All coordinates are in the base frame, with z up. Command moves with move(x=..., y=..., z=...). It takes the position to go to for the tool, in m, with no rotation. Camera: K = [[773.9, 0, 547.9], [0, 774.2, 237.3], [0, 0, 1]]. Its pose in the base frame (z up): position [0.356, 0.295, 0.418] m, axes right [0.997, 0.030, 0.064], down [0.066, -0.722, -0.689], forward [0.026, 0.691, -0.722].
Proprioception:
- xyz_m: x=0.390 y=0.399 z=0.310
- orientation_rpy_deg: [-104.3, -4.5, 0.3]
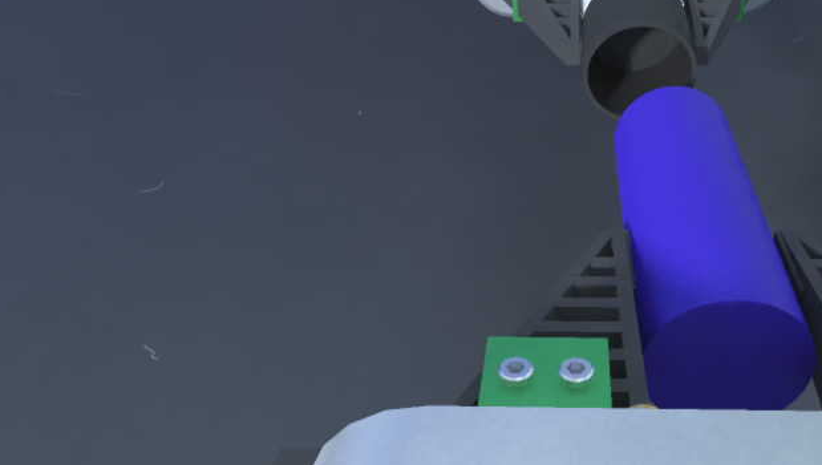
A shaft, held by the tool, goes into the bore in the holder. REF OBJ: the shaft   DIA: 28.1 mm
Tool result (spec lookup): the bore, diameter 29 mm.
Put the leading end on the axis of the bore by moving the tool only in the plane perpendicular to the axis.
move(x=0.384, y=0.399, z=0.310)
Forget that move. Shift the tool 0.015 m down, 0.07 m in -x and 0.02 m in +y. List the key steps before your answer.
Now at x=0.390 y=0.399 z=0.310
Move by x=-0.070 y=0.020 z=-0.015
x: 0.390 - 0.070 = 0.320
y: 0.399 + 0.020 = 0.419
z: 0.310 - 0.015 = 0.295
Final answer: move(x=0.320, y=0.419, z=0.295)
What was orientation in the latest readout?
[-104.3, -4.5, 0.3]
